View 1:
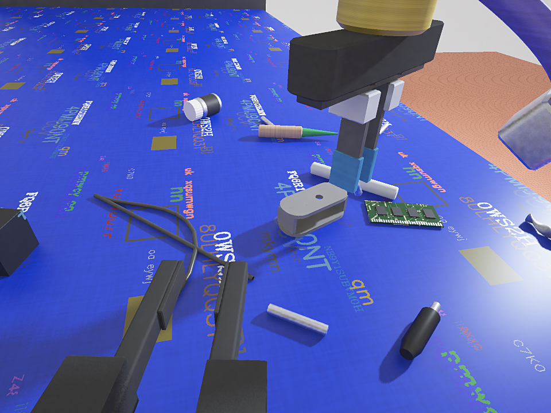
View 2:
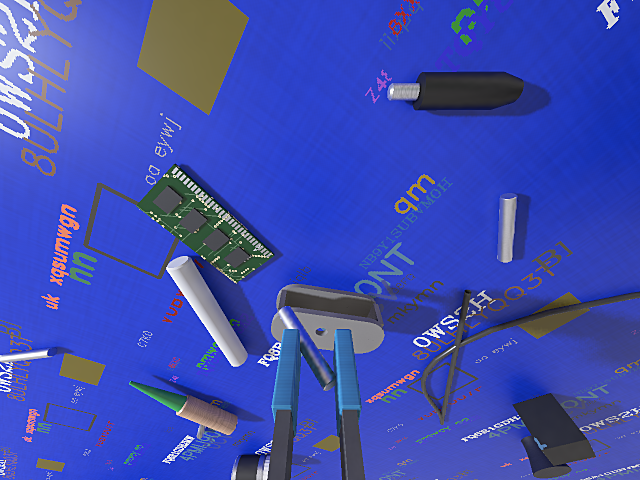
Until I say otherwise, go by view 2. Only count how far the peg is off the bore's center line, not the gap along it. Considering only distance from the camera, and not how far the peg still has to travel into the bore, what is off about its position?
It is too close to the camera

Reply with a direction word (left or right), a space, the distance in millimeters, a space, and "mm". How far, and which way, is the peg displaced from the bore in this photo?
left 19.4 mm

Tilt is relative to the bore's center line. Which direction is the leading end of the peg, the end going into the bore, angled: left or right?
left

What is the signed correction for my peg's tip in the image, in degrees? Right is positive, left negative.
33°

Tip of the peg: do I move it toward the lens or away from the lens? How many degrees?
Away from the lens, 4°

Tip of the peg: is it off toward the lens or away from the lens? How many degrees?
Toward the lens, 4°
